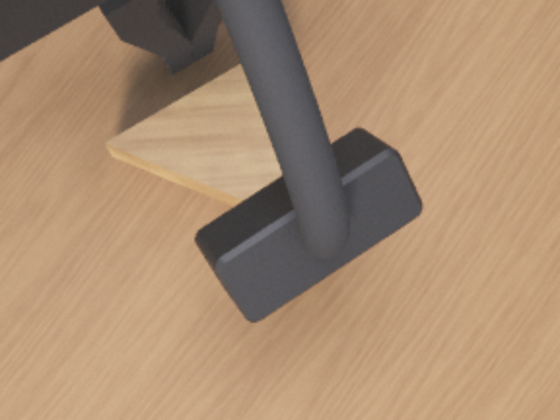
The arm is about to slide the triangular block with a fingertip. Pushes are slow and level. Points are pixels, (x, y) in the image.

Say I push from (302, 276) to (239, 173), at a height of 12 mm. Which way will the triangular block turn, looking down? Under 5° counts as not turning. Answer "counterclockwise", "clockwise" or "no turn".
counterclockwise
